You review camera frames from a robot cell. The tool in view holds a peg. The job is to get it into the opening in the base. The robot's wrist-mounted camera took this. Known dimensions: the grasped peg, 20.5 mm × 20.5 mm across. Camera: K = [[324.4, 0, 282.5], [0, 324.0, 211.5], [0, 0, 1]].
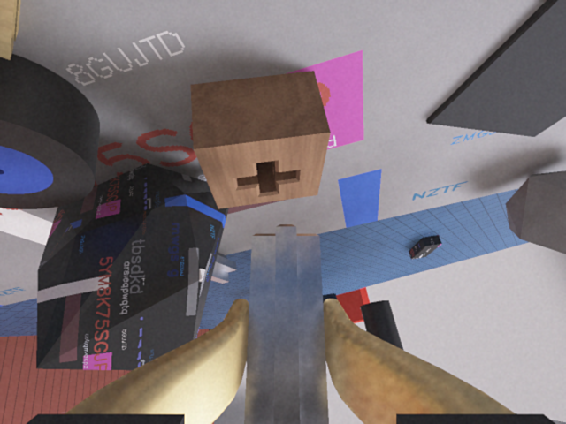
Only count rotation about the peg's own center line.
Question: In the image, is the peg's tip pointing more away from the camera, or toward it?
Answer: away
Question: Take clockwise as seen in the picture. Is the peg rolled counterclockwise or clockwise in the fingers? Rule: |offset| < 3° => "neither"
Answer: neither
